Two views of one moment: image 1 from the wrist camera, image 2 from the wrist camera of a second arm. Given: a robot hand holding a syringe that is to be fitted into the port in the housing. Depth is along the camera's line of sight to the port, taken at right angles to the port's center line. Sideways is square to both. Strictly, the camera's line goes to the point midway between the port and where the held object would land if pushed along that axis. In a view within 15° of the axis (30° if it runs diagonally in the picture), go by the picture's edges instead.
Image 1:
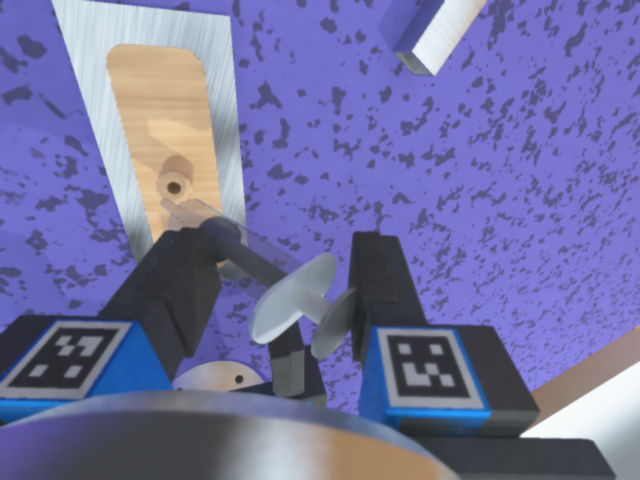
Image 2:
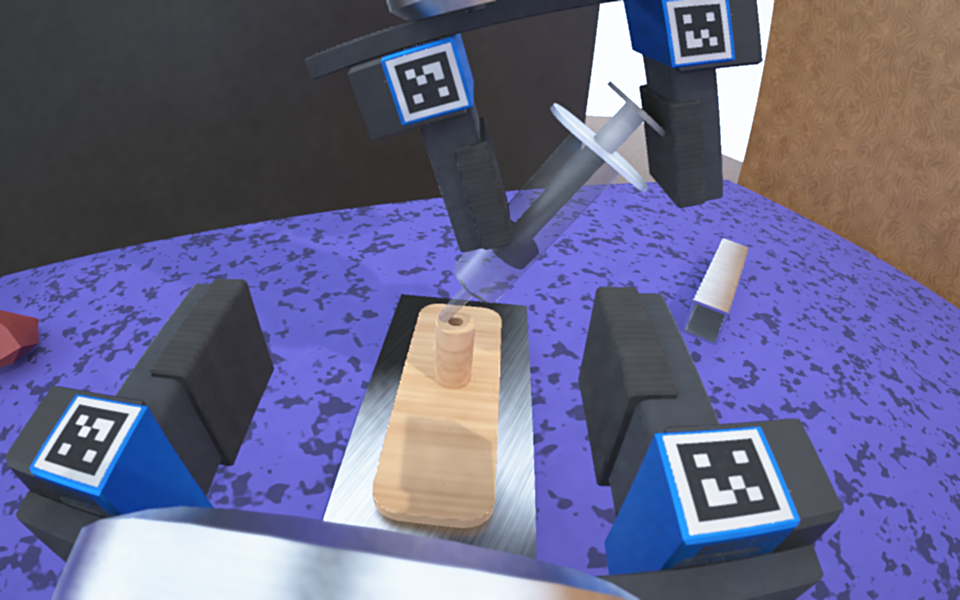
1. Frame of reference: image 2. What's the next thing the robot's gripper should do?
Tilt the syringe's rear end 32° to the left and 7° away from the viewer, pivoting on its tip. Move the syringe 4.5 mm to the right and 4.2 mm away from the viewer. Then guide it straight in.
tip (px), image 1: x=164, y=202
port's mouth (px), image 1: x=174, y=188
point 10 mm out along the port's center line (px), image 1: x=171, y=197
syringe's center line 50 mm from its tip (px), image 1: x=240, y=255
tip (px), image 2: x=442, y=318
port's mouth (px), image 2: x=455, y=321
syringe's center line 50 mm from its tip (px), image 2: x=539, y=214
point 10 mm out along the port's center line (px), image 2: x=457, y=297
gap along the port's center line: 3.9 mm
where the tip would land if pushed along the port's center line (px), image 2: x=442, y=327
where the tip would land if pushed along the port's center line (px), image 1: x=165, y=198
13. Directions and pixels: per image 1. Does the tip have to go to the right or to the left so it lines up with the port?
right
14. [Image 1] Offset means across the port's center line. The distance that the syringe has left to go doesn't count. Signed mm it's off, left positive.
2.1 mm
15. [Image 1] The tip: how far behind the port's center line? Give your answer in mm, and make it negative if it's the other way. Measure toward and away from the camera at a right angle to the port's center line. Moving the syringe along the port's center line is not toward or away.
+5.8
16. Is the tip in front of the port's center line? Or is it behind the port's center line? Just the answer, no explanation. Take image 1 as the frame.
behind
